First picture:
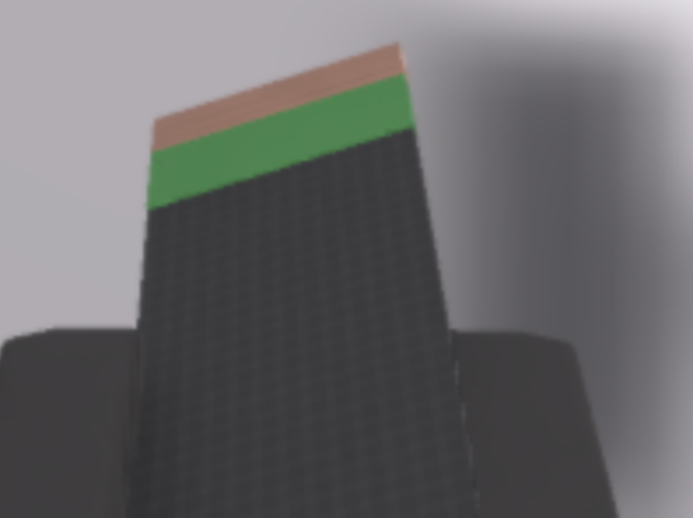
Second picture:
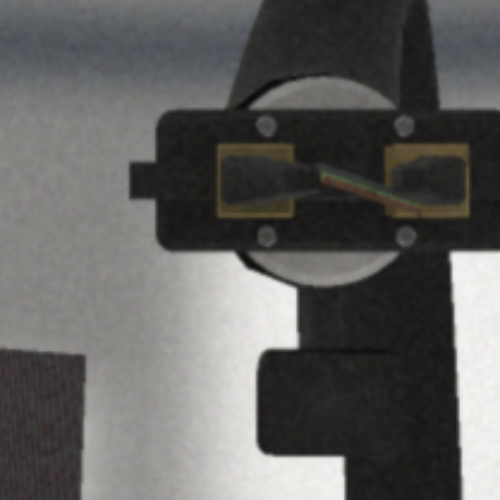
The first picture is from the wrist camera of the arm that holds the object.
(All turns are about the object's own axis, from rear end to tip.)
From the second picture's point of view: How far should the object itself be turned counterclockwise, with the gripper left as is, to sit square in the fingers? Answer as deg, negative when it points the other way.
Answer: +19

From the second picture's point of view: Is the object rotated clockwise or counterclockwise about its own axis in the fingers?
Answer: clockwise
